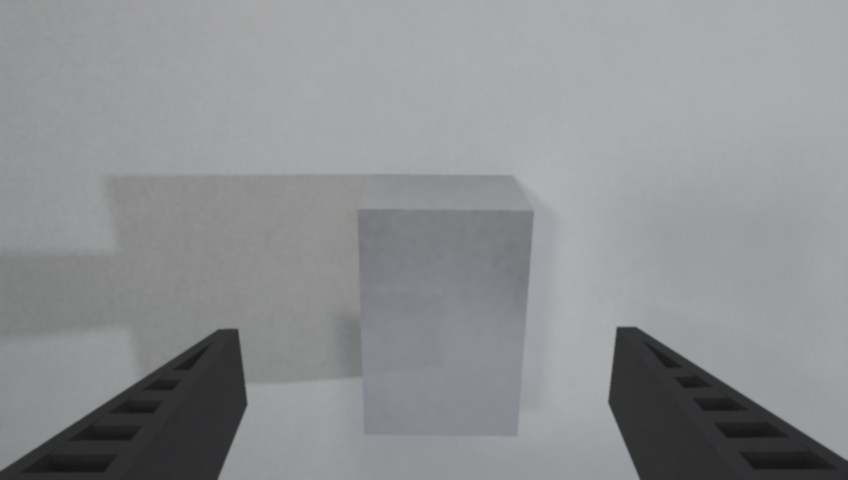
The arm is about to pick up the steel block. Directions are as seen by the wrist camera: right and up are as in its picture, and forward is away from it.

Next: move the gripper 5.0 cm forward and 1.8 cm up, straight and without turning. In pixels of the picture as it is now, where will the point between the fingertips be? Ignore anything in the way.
(426, 259)

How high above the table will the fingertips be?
-0.8 cm

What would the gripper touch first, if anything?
The table

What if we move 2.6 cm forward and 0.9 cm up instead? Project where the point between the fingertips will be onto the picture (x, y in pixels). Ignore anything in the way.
(426, 303)

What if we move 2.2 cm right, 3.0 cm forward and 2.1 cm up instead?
(521, 249)
